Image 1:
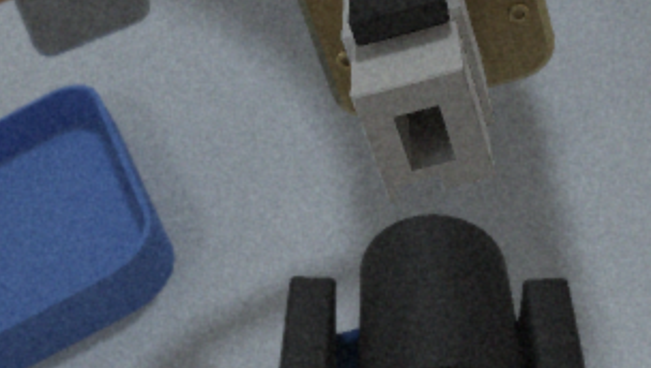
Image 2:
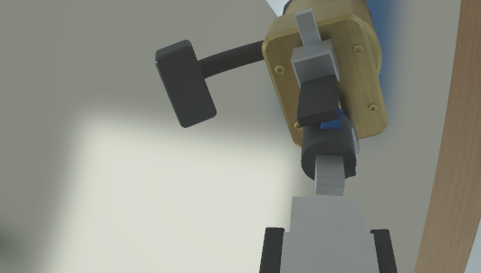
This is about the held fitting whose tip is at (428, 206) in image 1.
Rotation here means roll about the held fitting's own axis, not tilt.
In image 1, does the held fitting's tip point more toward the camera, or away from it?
away

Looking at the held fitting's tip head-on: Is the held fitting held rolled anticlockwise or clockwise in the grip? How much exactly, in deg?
21 degrees clockwise

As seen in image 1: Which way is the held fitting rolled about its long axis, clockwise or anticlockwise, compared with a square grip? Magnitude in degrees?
21 degrees anticlockwise

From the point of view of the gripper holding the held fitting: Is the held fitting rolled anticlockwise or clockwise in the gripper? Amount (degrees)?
21 degrees anticlockwise
